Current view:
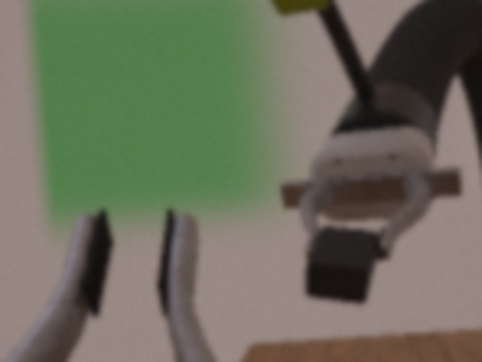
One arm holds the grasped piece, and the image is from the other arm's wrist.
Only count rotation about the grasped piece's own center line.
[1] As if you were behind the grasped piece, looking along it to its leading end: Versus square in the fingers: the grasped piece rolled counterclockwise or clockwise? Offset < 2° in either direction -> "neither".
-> Counterclockwise
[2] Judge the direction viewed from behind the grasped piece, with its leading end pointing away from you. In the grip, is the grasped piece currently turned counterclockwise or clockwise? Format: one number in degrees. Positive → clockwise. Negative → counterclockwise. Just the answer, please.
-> -11
